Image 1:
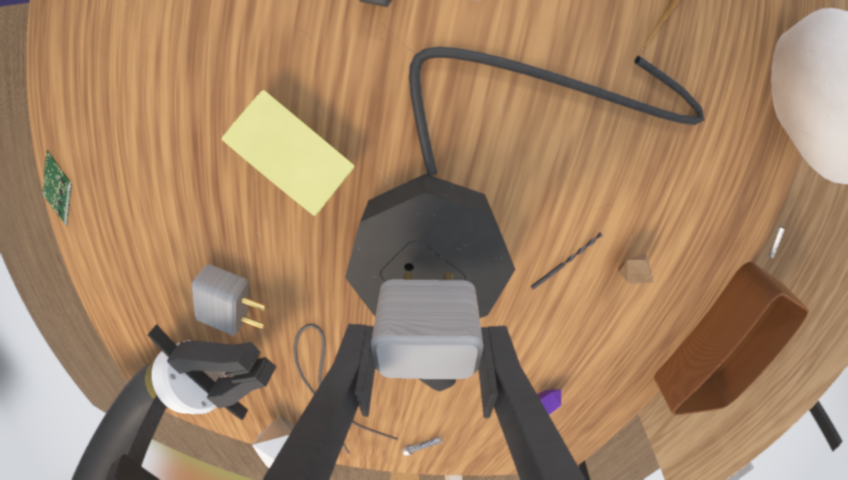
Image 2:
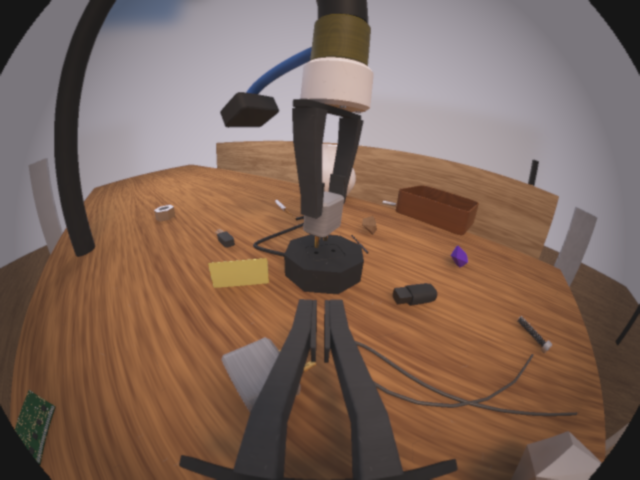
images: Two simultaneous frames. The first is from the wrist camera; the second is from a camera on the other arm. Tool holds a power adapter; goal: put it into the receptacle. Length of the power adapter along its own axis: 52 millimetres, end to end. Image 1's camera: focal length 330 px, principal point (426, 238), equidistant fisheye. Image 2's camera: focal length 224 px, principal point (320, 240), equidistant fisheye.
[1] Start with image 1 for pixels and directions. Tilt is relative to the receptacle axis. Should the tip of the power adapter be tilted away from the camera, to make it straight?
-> Yes
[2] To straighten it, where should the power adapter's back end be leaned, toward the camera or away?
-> It should be leaned toward the camera.
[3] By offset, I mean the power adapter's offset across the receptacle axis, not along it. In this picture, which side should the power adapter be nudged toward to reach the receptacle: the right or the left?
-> It should be nudged toward the left.
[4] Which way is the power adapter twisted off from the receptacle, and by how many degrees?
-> Counterclockwise, 41°
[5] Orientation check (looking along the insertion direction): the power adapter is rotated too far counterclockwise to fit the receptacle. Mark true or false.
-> True
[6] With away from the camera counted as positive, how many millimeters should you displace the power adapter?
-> 6 mm
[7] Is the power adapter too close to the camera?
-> Yes.
